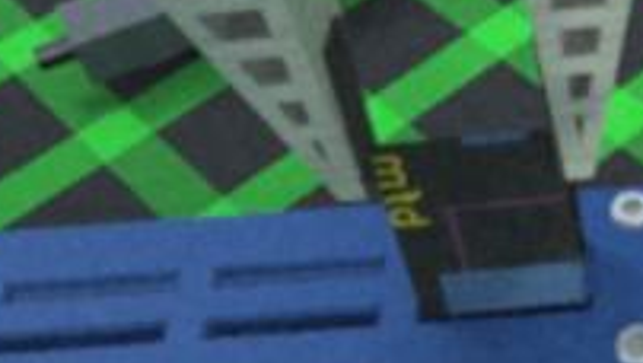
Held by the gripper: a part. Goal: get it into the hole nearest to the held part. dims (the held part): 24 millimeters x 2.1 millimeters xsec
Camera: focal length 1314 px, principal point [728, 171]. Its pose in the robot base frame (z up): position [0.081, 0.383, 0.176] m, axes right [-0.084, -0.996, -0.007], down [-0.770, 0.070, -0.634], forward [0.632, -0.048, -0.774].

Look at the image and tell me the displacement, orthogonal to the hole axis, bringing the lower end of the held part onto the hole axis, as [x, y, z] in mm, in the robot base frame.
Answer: [0.0, 0.0, 0.0]
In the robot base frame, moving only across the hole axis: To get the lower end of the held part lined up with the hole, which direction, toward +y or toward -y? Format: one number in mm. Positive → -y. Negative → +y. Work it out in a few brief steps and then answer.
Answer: Move to the right ≈ 0.0 mm, along [0.22, -0.98, 0.00]
Move away from the viewer ≈ 0.0 mm, along [0.98, 0.22, 0.00]
y: 0.0 × -0.98 + 0.0 × 0.22 = 0.0 mm
Answer: 0.0
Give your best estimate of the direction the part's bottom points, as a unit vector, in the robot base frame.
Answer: [-0.14, -0.04, -0.99]
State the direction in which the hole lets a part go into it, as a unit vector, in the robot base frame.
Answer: [0.00, 0.00, -1.00]
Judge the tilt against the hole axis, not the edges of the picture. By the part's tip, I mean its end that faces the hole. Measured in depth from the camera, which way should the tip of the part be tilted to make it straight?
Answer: Away from the camera
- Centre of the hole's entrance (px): [505, 306]
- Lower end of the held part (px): [504, 303]
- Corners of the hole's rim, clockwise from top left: [421, 304], [589, 292], [589, 307], [420, 320]
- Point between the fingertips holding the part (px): [469, 168]
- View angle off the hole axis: 35 degrees
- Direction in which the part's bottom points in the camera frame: [0.06, 0.73, 0.68]
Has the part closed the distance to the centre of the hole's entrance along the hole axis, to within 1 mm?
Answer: Yes
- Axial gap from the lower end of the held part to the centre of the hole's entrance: 0.7 mm
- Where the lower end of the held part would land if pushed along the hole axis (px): [505, 306]
